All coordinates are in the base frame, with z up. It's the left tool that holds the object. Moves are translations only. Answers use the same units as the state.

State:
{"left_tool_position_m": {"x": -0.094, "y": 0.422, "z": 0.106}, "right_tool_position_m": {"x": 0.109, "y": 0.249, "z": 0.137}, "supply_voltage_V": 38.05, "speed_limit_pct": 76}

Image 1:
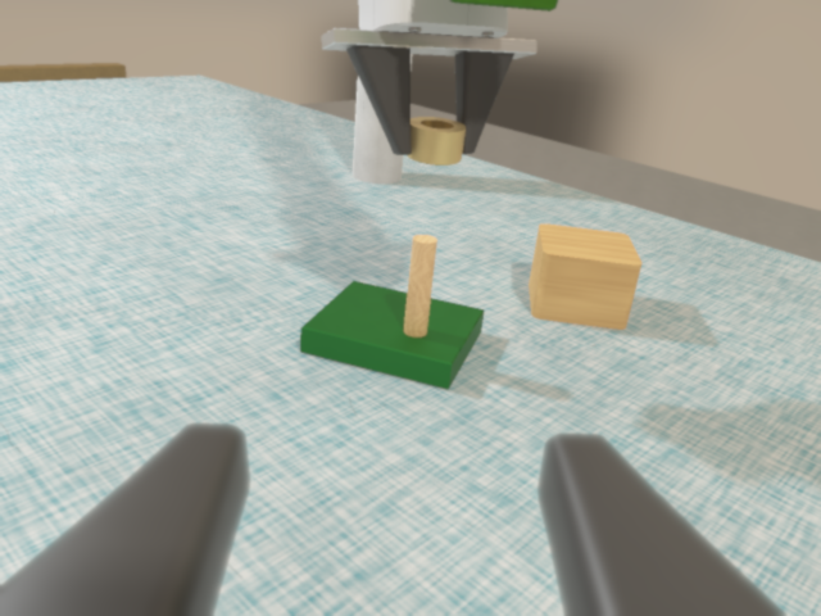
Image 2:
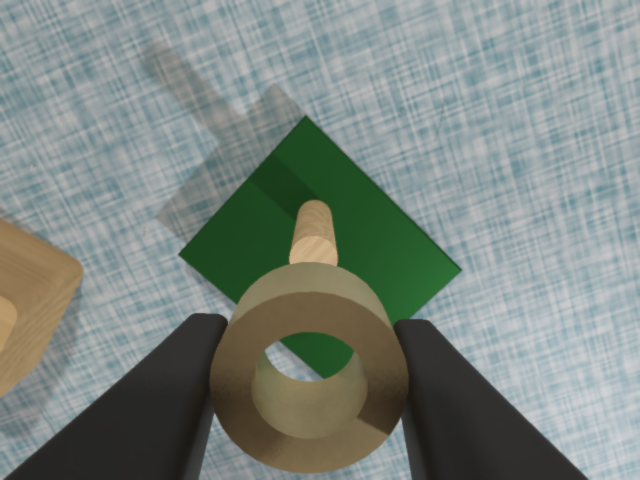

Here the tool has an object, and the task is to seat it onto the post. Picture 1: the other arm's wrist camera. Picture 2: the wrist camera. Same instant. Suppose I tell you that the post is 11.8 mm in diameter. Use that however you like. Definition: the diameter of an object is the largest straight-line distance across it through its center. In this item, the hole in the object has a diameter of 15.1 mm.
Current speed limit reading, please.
76%
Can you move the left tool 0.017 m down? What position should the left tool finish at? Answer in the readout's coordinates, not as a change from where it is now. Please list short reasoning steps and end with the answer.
Now at {"x": -0.094, "y": 0.422, "z": 0.106}
Move by {"x": 0.000, "y": 0.000, "z": -0.017}
x: -0.094 + 0.000 = -0.094
y: 0.422 + 0.000 = 0.422
z: 0.106 - 0.017 = 0.089
Answer: {"x": -0.094, "y": 0.422, "z": 0.089}
